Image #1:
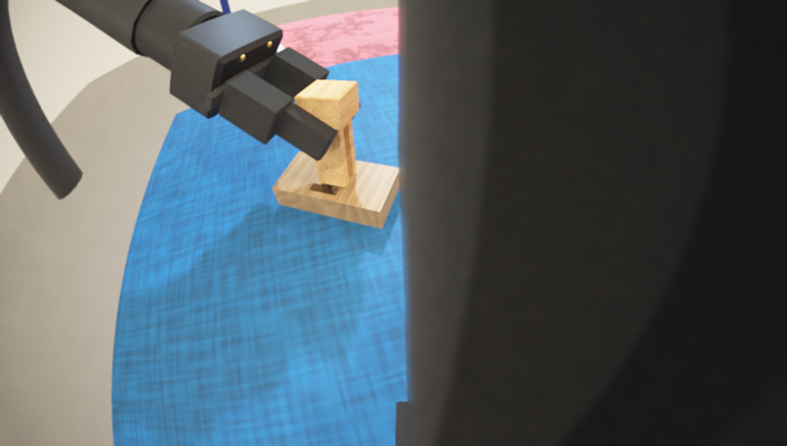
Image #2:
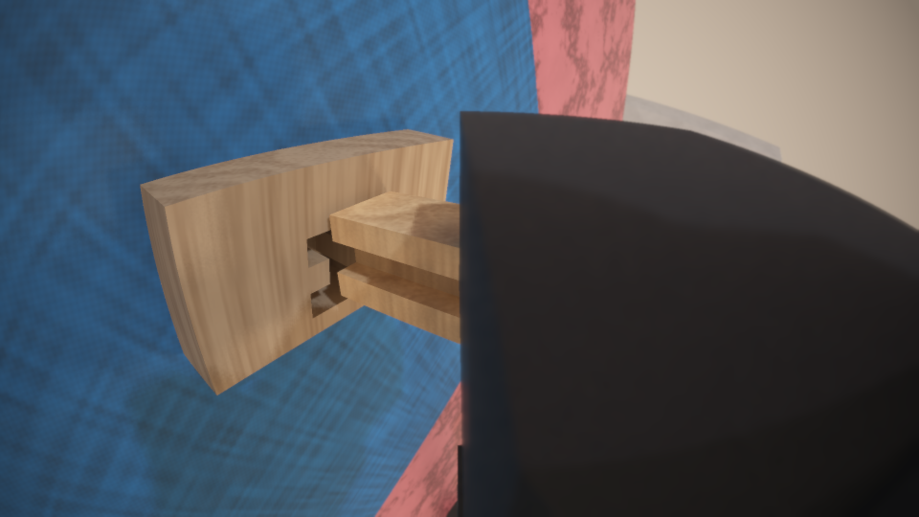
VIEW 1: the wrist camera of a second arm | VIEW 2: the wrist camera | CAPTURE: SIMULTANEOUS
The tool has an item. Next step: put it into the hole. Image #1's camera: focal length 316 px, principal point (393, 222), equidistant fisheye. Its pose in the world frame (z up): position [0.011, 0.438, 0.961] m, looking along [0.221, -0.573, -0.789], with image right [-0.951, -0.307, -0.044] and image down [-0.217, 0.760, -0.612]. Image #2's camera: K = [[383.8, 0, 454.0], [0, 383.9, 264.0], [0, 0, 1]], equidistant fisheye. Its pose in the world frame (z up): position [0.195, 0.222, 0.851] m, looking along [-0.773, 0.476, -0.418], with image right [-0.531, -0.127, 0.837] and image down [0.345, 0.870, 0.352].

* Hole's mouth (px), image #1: (328, 182)
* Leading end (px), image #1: (338, 177)
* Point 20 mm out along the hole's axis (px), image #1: (323, 164)
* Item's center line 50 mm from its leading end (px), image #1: (331, 124)
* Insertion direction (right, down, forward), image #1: [0.04, 0.61, 0.79]
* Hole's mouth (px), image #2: (342, 265)
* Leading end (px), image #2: (362, 240)
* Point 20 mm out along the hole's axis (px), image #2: (394, 291)
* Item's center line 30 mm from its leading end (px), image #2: (448, 265)
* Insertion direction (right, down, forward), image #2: [-0.84, -0.35, 0.42]
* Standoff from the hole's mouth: 0.0016 m
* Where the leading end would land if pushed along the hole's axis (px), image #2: (359, 239)
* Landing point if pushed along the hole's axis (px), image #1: (338, 178)

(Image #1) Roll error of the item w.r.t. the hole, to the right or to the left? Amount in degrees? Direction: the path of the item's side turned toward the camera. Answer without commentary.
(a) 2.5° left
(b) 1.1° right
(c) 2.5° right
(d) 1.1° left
c

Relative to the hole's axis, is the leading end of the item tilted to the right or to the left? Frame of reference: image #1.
Left

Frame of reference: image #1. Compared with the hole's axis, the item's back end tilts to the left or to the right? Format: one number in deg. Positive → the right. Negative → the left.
4.1

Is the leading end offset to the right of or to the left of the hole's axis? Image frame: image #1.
Right

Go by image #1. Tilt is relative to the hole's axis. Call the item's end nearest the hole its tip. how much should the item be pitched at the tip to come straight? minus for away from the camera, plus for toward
-5.8°

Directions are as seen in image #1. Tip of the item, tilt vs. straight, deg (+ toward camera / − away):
5.8°

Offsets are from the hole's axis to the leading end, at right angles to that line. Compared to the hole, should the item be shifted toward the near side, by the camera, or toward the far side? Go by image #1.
Toward the near side, 1.2 mm.

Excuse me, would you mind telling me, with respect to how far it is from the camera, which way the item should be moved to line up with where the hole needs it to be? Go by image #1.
Nearer the camera

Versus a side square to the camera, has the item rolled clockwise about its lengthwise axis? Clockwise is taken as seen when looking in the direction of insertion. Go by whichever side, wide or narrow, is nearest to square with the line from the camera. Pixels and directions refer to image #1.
Yes
